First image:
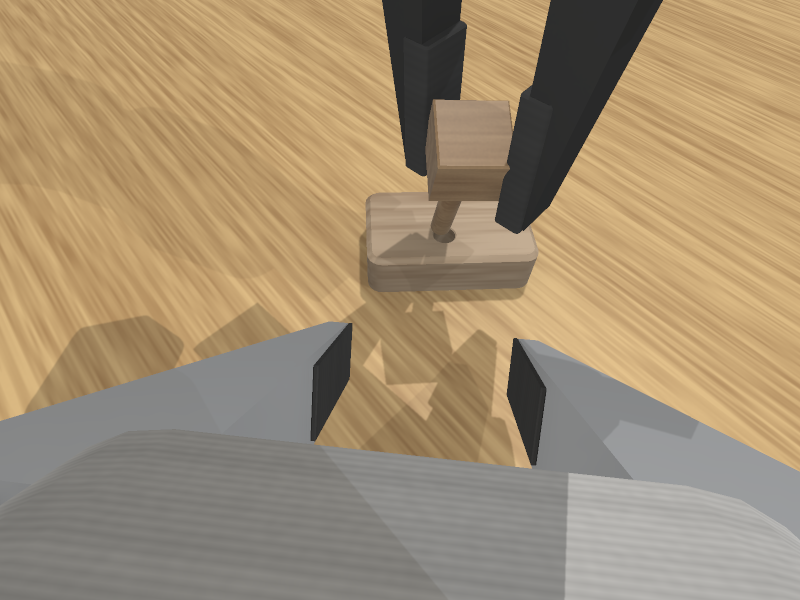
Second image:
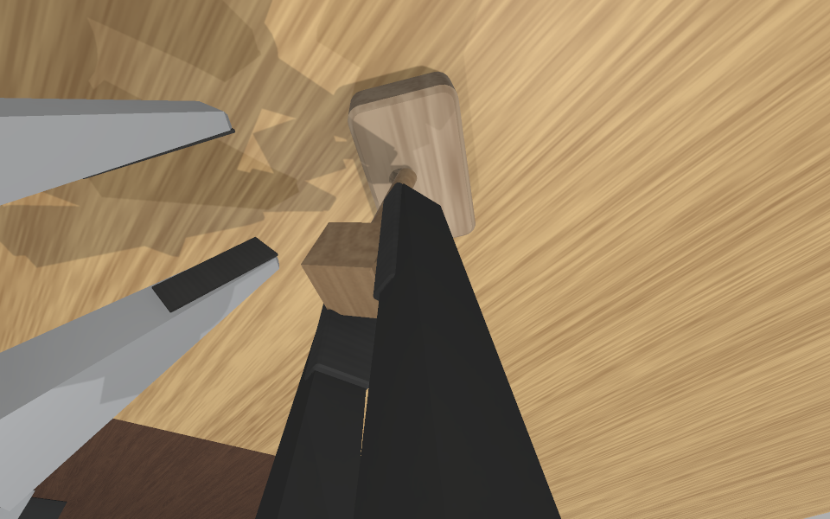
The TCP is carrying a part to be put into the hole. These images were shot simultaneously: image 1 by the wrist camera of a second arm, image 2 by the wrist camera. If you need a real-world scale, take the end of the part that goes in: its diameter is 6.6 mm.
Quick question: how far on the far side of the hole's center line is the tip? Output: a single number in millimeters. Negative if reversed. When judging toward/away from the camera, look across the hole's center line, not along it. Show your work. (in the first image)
The first image: tip at (440, 226), hole at (444, 234)
The second image: tip at (407, 176), hole at (400, 179)
Let g be the gap along the axis, d the offset away from the first image's camera, and s the offset to the right in the first image
s ≈ -1.7 mm
In the first image it looks 2.4 mm out along the axis: 0.7 g + 0.71 d + 0.01 s = 2.4
In the second image it looks 2.4 mm across the axis (right is positive): 1.0 d - 0.06 s = 2.4
Solving: g = 1.1 mm, d = 2.3 mm
So: 2.3
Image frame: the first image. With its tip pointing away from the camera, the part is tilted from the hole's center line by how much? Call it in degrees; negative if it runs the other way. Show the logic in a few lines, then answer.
If it were straight, the part would be seen about 46° from end-on
It's seen about 26° from end-on
Its rear end leans 46 - 26 = 20° toward the camera, so its tip points away from the camera
So: 20
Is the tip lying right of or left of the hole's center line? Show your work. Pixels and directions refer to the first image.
Tip at (440, 226), hole at (444, 234)
Gap along the axis ≈ 1.1 mm
Pushed straight in, it lands at (439, 228)
Its miss has a component of 5.2 px left
Scale that way ≈ 2.98 px/mm
Offset = 5.2 / 2.98 = 1.7 mm
So: left
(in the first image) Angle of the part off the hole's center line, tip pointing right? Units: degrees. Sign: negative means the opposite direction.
-6
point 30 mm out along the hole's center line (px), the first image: (455, 160)
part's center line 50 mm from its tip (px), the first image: (473, 137)
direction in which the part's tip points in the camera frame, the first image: [-0.08, 0.27, 0.96]
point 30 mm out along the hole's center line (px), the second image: (405, 231)
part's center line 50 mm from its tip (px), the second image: (350, 288)
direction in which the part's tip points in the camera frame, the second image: [0.27, -0.70, 0.66]
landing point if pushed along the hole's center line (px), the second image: (407, 174)
